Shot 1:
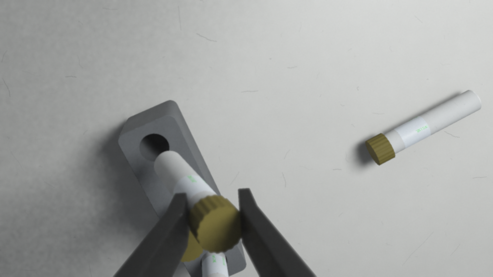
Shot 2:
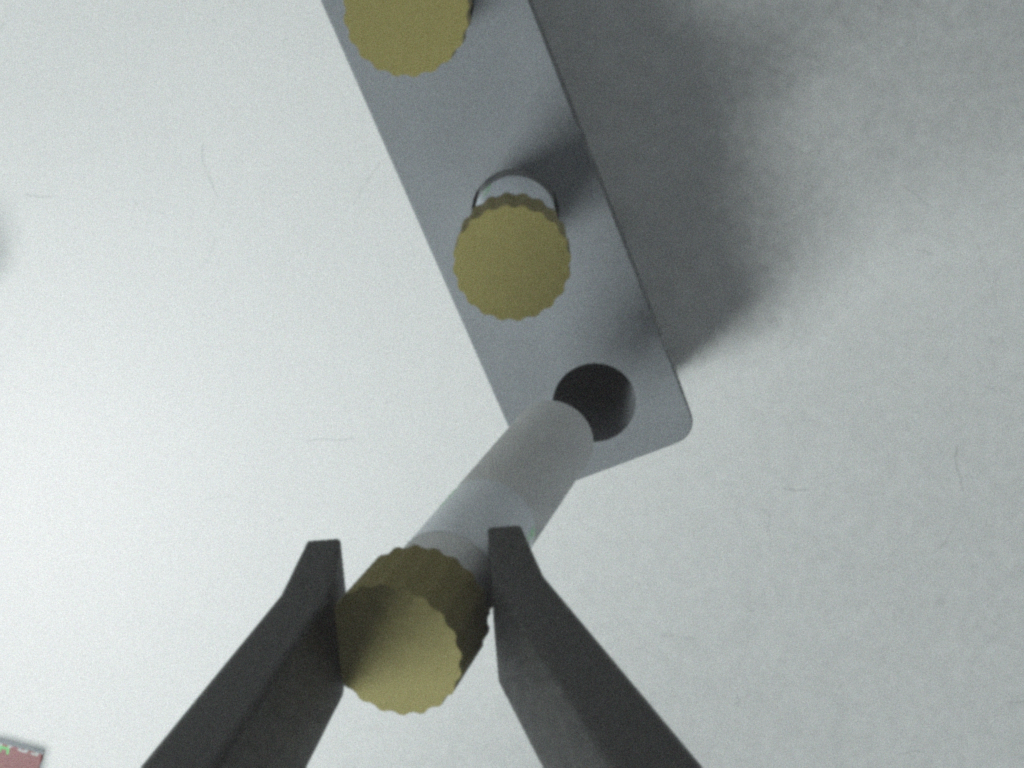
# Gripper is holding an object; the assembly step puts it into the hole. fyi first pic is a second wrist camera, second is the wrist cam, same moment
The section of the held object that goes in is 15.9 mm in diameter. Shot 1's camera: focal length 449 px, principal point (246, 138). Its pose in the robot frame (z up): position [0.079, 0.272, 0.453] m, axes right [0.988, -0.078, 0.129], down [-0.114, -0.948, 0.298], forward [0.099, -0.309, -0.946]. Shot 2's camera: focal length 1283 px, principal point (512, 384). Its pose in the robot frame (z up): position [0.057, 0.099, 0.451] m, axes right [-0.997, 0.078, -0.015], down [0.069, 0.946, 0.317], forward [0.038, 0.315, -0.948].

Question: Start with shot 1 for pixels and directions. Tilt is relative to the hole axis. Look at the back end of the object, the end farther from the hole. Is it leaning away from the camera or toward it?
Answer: Toward it
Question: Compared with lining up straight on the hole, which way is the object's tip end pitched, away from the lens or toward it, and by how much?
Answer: Away from the lens, 4°
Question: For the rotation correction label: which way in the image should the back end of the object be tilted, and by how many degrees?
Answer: Left, 16°
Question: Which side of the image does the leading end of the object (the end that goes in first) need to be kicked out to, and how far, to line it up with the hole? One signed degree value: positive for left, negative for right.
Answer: -16°
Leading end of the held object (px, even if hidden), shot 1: (168, 164)
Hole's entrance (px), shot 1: (154, 147)
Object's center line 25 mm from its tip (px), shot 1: (181, 180)
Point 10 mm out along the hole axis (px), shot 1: (153, 153)
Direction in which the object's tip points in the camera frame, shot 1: [-0.41, -0.26, 0.88]
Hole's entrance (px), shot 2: (594, 402)
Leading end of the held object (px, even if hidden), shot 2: (554, 437)
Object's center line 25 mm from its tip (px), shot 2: (515, 488)
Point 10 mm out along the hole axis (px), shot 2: (596, 419)
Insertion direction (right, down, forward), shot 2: [0.01, -0.32, 0.95]
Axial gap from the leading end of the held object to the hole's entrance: 24.9 mm
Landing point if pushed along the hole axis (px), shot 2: (552, 395)
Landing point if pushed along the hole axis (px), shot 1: (169, 149)
